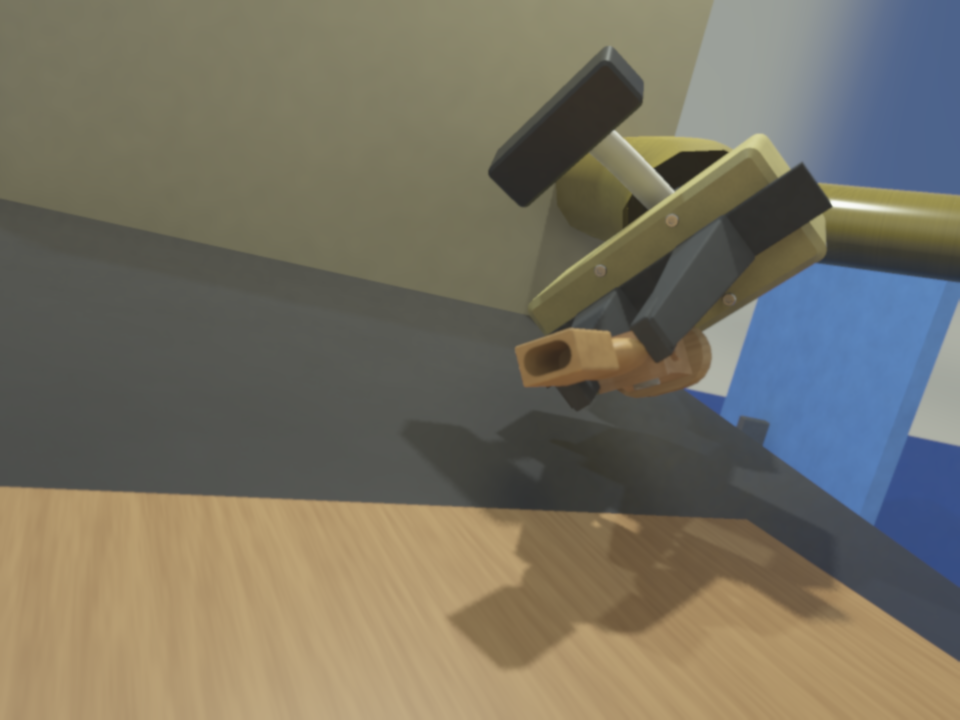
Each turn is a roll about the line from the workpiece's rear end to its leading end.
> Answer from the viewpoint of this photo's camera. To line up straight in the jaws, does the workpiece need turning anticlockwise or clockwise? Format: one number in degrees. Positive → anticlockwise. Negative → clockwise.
+14.2

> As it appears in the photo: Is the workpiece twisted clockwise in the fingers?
Yes
